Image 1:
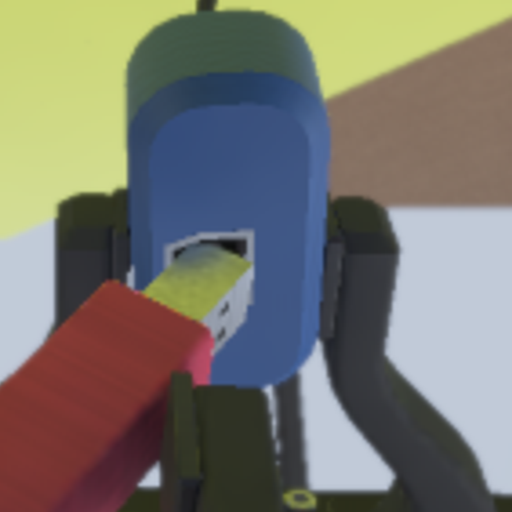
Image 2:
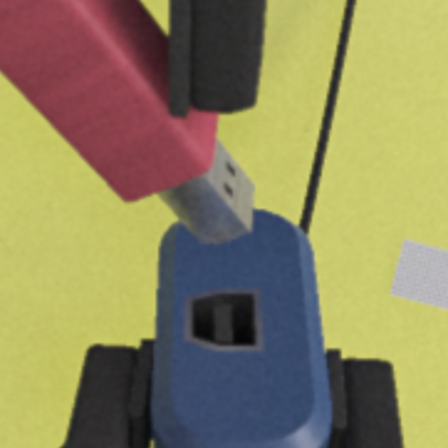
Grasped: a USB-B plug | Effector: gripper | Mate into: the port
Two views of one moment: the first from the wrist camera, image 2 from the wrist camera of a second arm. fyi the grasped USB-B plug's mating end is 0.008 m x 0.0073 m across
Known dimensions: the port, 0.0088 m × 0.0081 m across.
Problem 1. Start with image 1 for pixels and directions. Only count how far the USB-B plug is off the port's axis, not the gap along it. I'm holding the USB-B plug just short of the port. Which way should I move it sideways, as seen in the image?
Left.

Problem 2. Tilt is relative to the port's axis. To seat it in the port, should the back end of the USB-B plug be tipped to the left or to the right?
right

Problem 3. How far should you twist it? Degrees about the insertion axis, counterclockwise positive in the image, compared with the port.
+7

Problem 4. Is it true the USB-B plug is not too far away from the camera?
Yes
